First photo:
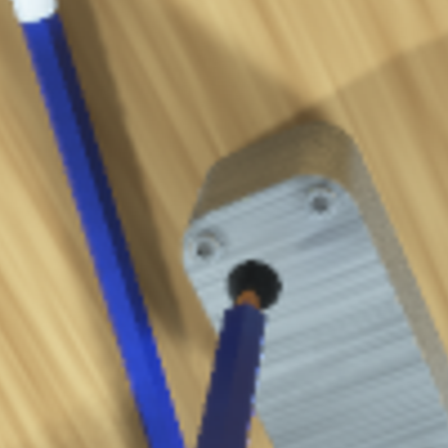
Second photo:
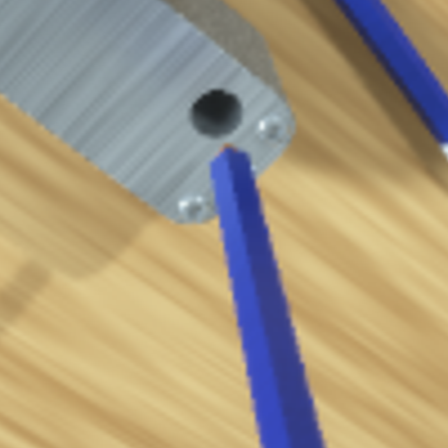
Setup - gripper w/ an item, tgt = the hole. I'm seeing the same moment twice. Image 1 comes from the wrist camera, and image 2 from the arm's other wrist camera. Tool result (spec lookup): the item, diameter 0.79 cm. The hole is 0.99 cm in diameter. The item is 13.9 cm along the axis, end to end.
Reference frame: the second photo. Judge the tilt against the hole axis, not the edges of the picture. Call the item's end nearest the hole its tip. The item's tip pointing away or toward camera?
away

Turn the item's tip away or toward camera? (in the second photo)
toward

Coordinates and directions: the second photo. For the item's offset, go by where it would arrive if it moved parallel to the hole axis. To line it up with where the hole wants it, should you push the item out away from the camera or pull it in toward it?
Pull in
